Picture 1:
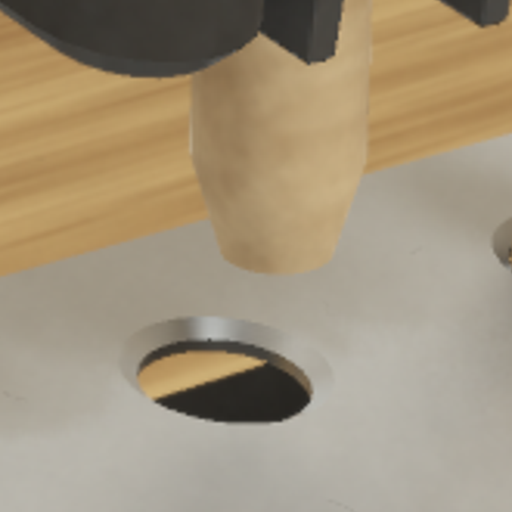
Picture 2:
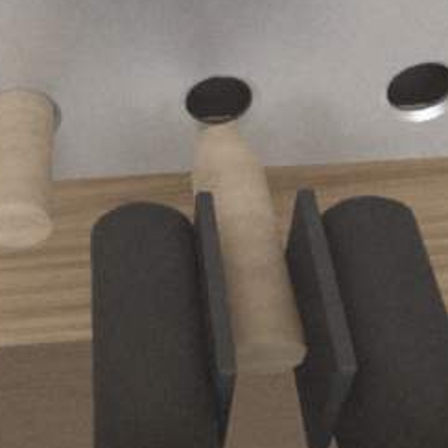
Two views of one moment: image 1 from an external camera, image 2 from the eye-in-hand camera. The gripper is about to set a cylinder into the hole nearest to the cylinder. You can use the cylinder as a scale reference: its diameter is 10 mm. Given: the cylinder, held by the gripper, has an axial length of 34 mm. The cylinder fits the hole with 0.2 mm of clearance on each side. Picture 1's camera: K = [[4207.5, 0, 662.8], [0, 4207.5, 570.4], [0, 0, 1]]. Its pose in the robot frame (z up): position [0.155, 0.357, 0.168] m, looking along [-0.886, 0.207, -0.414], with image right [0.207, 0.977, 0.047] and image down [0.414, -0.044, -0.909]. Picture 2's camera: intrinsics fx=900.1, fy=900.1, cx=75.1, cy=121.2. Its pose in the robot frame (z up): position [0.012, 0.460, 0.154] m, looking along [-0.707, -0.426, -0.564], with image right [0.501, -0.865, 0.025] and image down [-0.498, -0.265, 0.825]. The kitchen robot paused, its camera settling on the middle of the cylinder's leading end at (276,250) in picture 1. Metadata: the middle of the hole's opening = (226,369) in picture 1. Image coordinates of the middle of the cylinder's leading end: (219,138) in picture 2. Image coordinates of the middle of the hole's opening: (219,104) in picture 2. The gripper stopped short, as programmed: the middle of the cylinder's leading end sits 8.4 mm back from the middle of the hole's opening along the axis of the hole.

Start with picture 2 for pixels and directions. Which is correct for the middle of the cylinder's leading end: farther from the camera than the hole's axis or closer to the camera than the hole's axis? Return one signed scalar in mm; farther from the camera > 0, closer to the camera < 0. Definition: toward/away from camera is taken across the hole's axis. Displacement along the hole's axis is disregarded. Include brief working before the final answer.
Picture 2: tip at (219,138), hole at (219,104)
Picture 1: tip at (276,250), hole at (226,369)
Let g be the gap along the axis, d the offset away from picture 2's camera, and s the offset to the right in picture 2
s ≈ -0.8 mm
In picture 2 it looks 4.8 mm out along the axis: 0.72 g + 0.69 d = 4.8
In picture 1 it looks 2.0 mm across the axis (right is positive): -0.8 d - 0.61 s = 2.0
Solving: g = 8.5 mm, d = -1.9 mm
Final answer: -1.9
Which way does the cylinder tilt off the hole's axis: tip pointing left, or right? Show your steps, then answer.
Tip at (219,138)
30 mm back along its center line: (260,331)
If it were straight, that would be at (250,321)
The difference has a component of 8.7 px right
At about 8.31 px/mm, that's 8.7 / 8.31 = 1.0 mm
Its tail end leans asin(1.0 / 30) = 2° that way, so its tip points left
Final answer: Left
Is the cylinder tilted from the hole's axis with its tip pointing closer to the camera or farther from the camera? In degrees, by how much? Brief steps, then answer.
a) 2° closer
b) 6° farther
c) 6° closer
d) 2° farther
Tip at (219,138)
30 mm back along its center line: (260,331)
If it were straight, that would be at (250,321)
The difference has a component of 12.7 px farther from the camera
At about 4.24 px/mm, that's 12.7 / 4.24 = 3.0 mm
Its tail end leans asin(3.0 / 30) = 6° that way, so its tip points closer to the camera
Final answer: c
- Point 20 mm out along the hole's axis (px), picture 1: (266,58)
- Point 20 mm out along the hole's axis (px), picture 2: (237,209)
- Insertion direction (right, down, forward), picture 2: [-0.01, -0.72, 0.69]
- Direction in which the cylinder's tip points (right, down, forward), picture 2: [-0.07, -0.78, 0.62]
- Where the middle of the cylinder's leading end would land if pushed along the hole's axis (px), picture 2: (212,97)
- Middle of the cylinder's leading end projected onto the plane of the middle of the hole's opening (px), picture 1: (259,377)
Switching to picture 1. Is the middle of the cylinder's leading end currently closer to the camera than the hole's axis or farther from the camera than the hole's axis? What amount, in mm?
Closer, 0.5 mm
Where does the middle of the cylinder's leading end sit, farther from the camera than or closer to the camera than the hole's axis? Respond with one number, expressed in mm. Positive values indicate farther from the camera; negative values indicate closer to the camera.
-0.5
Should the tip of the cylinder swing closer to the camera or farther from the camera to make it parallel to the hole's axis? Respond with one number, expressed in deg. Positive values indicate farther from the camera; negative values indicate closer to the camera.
+2
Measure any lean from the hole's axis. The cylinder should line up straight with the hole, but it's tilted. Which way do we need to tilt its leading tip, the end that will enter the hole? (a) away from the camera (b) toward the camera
a
